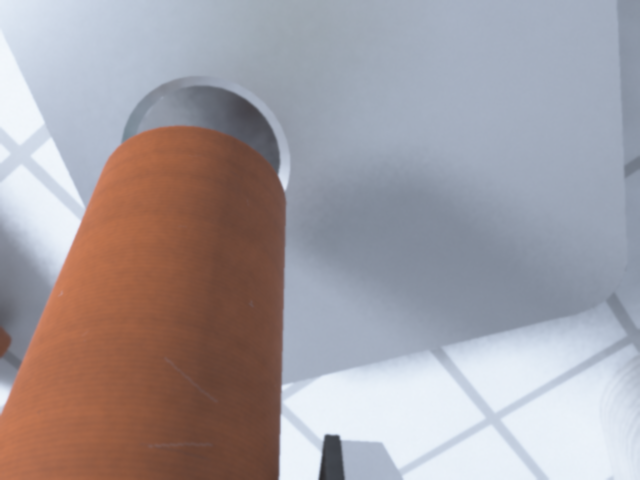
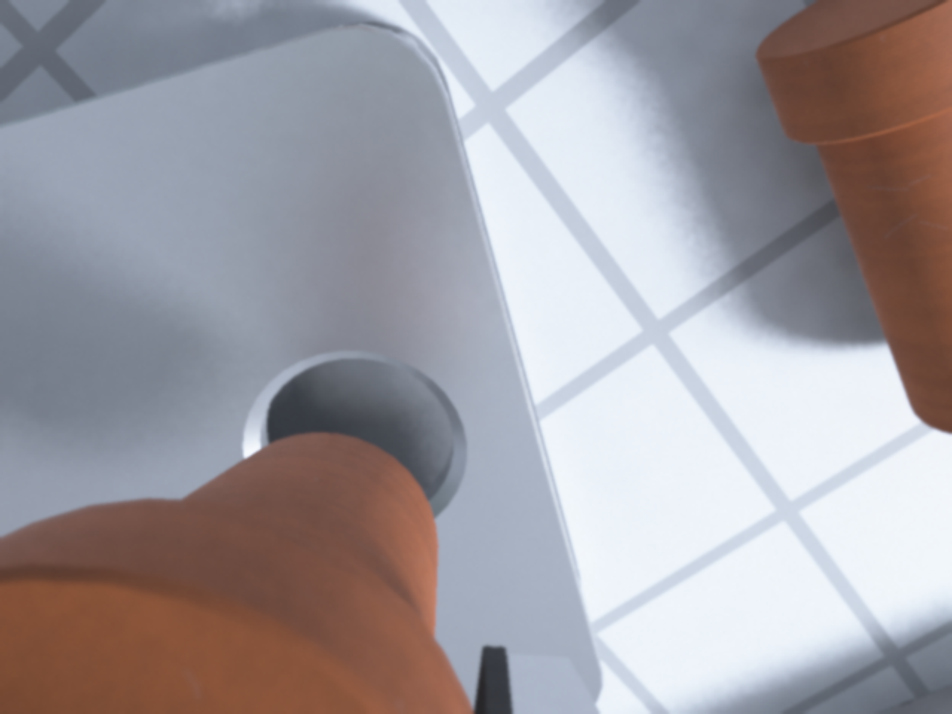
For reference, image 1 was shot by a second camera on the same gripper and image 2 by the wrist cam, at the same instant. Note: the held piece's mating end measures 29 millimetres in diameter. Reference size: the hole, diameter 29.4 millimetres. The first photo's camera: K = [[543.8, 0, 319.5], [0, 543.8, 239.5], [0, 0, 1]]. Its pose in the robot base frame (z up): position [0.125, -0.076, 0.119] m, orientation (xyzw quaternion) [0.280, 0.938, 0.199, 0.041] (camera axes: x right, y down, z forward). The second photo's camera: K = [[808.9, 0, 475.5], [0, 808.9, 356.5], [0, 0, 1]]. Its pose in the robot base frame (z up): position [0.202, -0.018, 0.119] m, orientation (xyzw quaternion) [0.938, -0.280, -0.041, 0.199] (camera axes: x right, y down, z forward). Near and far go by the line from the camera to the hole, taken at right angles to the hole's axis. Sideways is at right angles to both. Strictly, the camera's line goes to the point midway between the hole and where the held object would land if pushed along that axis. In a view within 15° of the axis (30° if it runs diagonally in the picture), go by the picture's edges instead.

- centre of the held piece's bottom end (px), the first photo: (195, 203)
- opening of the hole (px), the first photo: (206, 162)
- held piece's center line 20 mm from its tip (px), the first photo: (175, 302)
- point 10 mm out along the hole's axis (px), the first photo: (197, 177)
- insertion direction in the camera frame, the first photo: [-0.03, -0.40, 0.92]
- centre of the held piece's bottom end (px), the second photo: (320, 549)
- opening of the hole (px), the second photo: (356, 453)
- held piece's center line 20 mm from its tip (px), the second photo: (288, 605)
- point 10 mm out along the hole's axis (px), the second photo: (348, 489)
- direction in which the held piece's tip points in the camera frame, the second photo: [-0.04, -0.03, 1.00]
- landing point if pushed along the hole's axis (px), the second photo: (343, 452)
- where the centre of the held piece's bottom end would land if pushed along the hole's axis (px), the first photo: (216, 163)
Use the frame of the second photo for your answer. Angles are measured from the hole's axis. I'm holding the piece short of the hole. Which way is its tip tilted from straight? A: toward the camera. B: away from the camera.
B
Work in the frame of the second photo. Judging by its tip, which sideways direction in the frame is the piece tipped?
Right
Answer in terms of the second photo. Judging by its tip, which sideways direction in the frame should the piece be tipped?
Left
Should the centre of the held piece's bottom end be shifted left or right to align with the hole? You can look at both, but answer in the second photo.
right
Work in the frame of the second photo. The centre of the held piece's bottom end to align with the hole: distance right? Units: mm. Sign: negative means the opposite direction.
1.9
